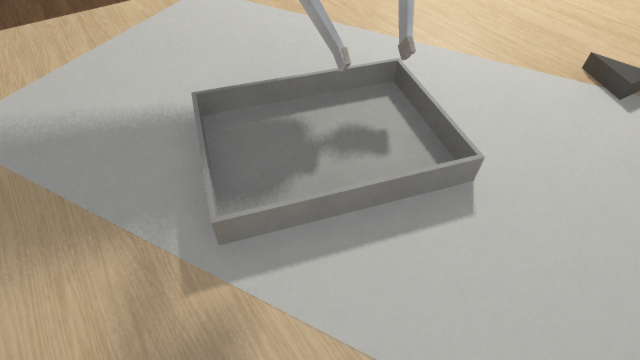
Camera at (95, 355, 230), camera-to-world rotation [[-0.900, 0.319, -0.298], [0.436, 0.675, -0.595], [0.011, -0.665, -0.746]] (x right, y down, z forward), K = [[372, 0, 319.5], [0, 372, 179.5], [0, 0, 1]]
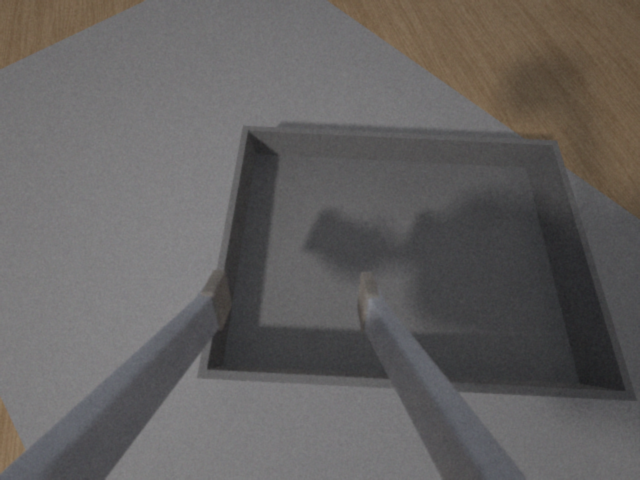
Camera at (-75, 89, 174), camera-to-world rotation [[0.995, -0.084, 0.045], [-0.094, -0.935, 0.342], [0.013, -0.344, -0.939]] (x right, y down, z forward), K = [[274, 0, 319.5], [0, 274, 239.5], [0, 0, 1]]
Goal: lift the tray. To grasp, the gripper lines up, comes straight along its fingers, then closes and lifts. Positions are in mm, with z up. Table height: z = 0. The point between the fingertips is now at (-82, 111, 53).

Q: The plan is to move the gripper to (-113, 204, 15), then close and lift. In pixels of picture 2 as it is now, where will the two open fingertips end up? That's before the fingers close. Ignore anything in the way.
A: (203, 166) and (287, 167)

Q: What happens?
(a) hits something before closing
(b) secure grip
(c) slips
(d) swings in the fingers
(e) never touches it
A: b
